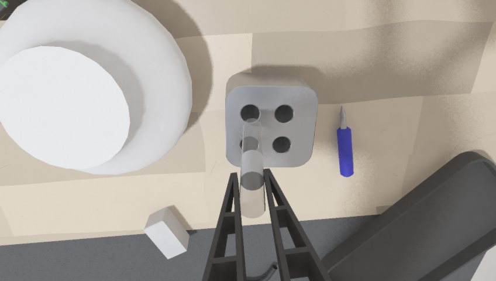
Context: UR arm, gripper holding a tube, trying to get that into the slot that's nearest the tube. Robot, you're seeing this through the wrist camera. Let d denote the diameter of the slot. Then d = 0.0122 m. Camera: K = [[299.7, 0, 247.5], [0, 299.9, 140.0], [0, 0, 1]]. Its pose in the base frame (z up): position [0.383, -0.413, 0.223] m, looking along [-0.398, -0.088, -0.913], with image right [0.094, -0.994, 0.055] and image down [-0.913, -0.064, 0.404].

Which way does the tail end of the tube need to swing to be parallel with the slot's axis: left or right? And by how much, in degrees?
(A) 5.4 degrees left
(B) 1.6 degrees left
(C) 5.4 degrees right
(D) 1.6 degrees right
C

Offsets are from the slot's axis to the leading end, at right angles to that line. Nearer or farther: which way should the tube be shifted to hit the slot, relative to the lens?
Nearer

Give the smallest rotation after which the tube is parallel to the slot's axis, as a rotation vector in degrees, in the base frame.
[3, 9, 0]

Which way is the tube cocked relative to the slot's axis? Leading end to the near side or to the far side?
Near side

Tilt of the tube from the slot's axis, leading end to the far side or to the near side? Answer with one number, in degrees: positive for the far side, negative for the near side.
-7.3

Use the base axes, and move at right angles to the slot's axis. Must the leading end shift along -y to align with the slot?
No

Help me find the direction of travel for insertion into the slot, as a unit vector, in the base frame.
[0.00, 0.00, -1.00]
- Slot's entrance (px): (250, 114)
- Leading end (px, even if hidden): (252, 125)
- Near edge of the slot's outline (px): (248, 105)
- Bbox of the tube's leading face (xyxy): [244, 118, 260, 132]
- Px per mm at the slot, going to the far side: 1.5
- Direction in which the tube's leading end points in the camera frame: [0.01, -0.53, 0.85]
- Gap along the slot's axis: 9.9 mm
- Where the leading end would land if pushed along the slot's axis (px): (251, 120)
